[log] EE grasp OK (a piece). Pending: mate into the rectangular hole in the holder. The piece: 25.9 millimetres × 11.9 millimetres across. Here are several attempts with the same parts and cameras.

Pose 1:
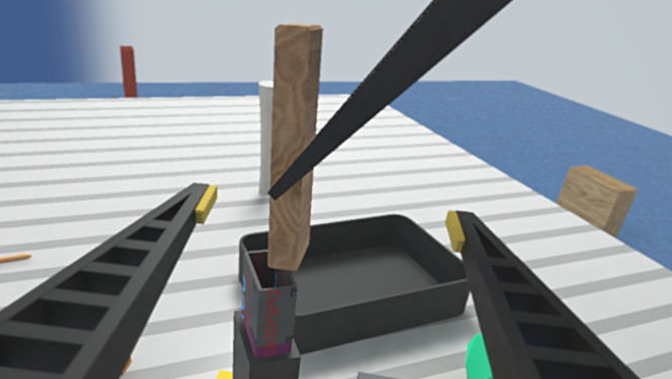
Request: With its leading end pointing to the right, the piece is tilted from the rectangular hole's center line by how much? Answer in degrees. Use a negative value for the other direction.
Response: +1.7
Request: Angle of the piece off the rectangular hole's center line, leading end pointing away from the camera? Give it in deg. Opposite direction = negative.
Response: -5.6
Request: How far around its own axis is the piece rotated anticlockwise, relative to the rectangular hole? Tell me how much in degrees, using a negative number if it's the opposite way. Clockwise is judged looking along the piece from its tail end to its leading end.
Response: -29.1
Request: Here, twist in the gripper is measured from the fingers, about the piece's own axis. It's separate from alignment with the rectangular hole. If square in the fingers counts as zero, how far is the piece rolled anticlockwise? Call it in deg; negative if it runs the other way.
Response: 0.0
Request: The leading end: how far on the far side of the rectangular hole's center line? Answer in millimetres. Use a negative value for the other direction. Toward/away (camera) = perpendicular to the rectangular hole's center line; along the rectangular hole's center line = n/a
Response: -0.8

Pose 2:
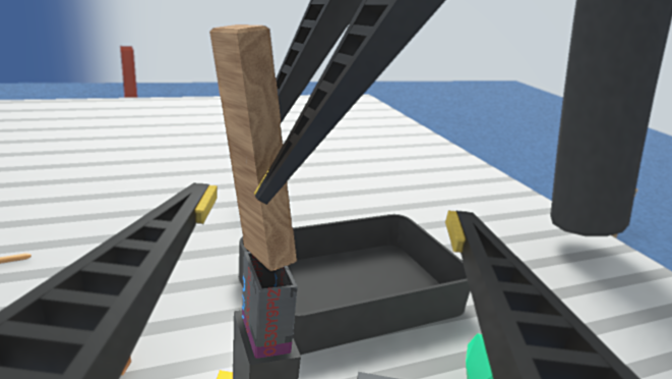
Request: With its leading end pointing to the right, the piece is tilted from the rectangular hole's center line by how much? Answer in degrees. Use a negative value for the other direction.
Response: +10.0
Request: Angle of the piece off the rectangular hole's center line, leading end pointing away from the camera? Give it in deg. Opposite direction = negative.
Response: -3.6
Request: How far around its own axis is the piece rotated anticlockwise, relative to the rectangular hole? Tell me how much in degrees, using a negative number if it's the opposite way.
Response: +12.1
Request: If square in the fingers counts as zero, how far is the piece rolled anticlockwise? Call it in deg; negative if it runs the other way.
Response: +12.1
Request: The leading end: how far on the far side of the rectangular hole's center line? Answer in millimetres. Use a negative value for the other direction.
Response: +0.2

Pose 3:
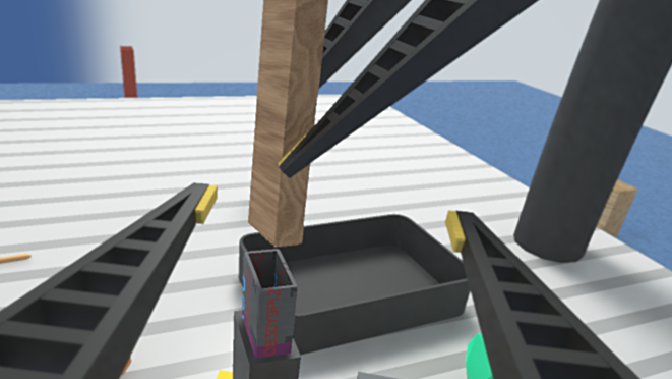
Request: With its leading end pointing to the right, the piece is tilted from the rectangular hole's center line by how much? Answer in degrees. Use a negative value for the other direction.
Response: -1.4
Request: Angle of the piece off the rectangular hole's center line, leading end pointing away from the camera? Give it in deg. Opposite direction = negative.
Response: -9.4
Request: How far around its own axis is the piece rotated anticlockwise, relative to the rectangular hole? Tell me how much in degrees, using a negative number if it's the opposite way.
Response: +10.0
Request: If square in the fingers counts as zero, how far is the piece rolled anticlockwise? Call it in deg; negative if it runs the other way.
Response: +9.7
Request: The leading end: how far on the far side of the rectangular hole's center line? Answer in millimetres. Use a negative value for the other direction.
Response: -3.6

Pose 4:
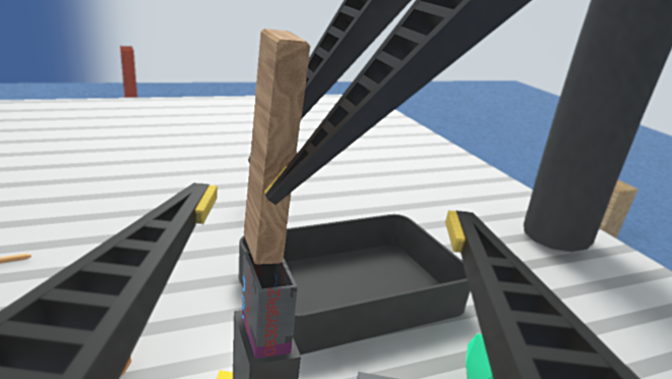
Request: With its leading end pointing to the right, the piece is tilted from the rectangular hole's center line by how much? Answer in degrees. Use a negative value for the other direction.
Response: -2.7
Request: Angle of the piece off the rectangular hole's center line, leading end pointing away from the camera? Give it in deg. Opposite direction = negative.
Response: -1.3
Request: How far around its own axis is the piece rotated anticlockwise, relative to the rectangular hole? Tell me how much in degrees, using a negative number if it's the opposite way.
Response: -0.8
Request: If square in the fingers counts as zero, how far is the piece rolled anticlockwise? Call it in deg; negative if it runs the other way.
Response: 0.0
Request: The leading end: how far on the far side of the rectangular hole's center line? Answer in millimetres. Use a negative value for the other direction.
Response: +11.4

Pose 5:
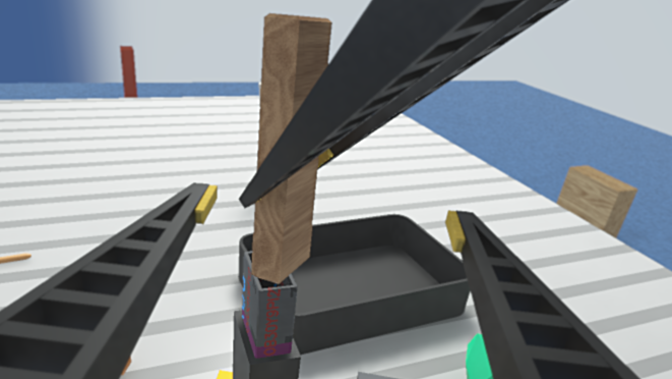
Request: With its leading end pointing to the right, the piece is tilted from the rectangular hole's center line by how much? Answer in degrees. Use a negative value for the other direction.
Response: -0.1
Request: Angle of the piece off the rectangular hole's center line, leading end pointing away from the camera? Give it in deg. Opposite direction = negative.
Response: -6.5
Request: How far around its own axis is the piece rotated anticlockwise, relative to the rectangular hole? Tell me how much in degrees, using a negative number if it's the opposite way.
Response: -43.0
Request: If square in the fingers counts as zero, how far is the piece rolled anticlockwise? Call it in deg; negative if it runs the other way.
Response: +11.7
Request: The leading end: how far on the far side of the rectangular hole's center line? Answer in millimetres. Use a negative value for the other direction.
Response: -16.5

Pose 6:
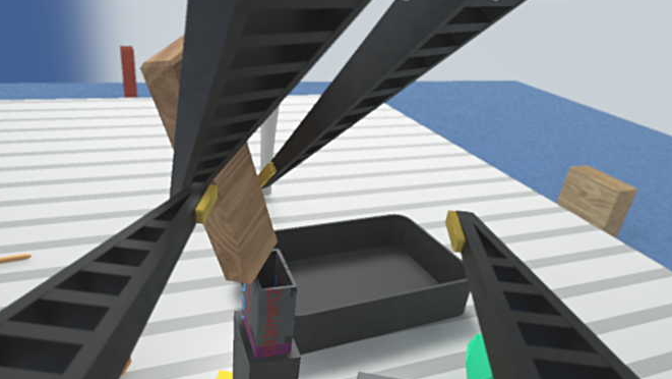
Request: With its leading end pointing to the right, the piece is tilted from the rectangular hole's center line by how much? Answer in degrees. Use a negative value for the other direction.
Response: +16.6
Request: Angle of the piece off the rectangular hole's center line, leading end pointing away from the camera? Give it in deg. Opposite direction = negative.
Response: +7.9
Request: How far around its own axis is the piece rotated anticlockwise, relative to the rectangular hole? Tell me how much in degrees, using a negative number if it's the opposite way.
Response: -39.1
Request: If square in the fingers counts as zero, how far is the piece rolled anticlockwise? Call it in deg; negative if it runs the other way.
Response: +24.1
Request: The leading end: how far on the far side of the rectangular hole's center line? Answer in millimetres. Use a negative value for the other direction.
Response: -3.7

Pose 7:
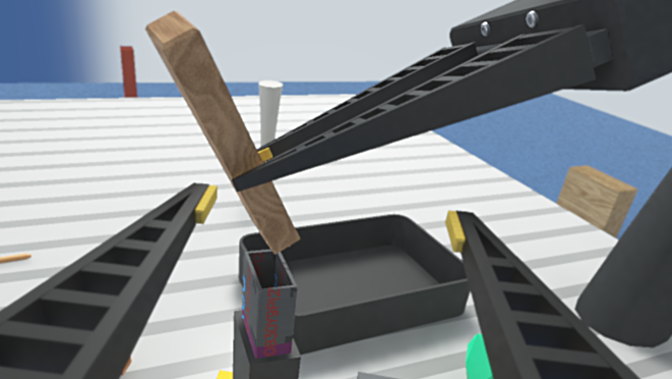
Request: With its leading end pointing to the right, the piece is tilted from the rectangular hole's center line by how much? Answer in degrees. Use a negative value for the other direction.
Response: +23.5
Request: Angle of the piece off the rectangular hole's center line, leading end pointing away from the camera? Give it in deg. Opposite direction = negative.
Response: +15.2
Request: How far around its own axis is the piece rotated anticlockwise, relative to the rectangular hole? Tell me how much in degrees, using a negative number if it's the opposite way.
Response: +7.2
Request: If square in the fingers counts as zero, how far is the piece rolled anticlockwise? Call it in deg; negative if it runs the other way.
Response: +10.4
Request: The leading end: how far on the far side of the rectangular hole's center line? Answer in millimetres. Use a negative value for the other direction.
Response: +2.5
